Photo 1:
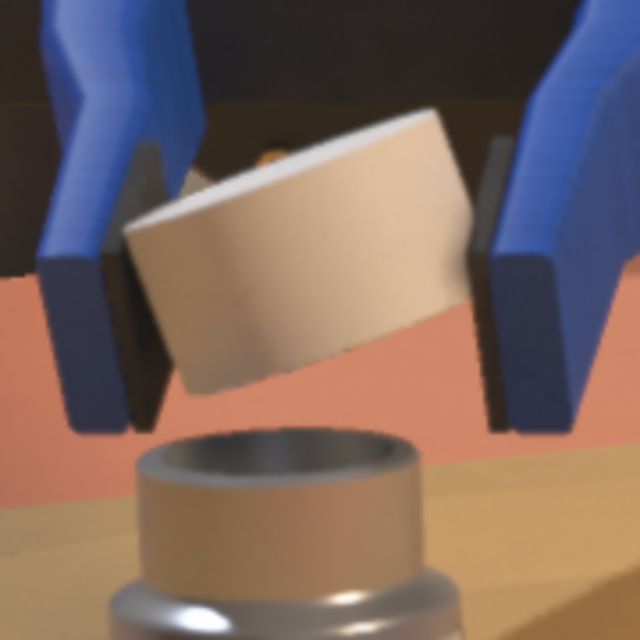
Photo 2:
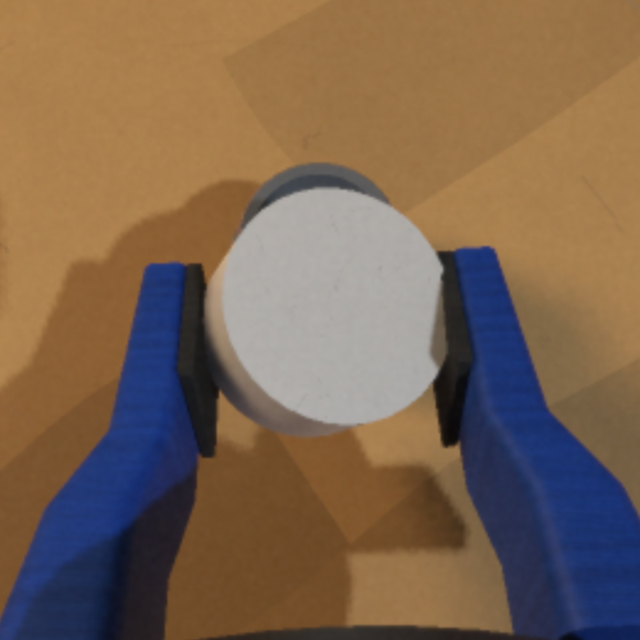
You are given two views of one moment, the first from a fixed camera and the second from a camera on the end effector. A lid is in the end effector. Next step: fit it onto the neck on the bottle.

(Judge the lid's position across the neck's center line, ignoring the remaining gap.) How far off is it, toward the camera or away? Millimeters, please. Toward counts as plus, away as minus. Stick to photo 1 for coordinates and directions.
-17.7 mm

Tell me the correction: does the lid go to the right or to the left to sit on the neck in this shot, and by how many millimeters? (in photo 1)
To the left, 7.1 millimeters

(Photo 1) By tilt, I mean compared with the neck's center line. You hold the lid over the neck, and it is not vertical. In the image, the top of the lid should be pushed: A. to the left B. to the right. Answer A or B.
B

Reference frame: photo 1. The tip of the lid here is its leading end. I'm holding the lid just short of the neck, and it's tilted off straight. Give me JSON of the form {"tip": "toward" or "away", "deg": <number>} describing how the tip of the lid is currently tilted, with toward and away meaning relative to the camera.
{"tip": "toward", "deg": 4.5}

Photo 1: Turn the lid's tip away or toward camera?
away
